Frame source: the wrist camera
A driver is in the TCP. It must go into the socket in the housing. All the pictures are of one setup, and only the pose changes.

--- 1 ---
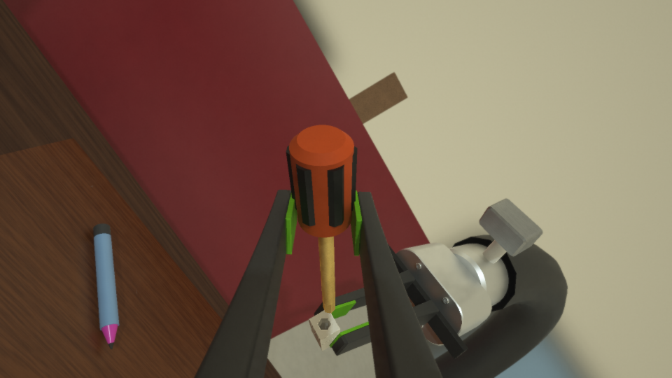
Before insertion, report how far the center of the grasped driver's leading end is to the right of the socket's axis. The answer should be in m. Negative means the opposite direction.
0.0042

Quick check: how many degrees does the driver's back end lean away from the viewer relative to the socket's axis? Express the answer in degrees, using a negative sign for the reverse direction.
9

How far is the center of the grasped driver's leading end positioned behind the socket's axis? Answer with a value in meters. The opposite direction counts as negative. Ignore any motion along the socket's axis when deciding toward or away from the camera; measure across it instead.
0.0032

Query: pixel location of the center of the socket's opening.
(324, 324)

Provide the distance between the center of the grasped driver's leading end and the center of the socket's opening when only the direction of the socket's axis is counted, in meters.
0.0165 m

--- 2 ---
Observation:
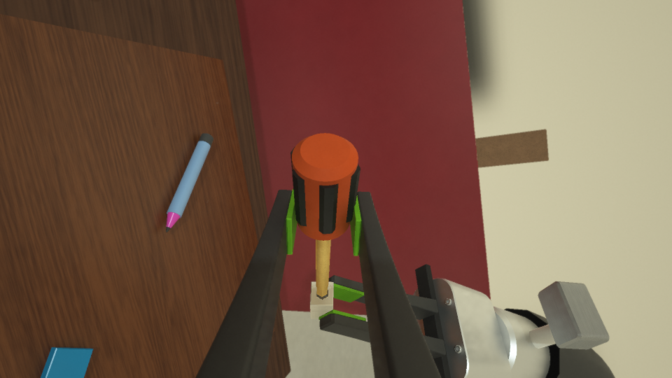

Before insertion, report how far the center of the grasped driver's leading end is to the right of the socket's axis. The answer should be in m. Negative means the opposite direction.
0.0000

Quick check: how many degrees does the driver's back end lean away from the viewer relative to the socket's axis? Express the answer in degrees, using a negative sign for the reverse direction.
0

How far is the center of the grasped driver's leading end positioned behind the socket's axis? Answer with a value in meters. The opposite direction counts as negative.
0.0000

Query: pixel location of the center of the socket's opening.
(322, 293)

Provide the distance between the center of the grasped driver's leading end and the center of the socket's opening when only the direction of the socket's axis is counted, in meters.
0.0023 m

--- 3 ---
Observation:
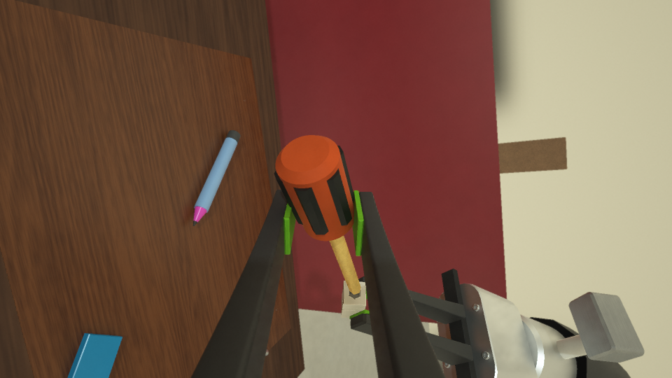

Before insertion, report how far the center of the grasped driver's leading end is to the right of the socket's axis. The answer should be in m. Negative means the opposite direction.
0.0000

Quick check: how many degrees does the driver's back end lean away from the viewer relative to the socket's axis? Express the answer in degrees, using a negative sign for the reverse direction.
-4

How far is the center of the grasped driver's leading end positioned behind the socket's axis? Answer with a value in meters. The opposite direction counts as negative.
0.0000

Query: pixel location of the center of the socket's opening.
(354, 292)

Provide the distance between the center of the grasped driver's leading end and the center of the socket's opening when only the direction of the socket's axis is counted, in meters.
0.0050 m
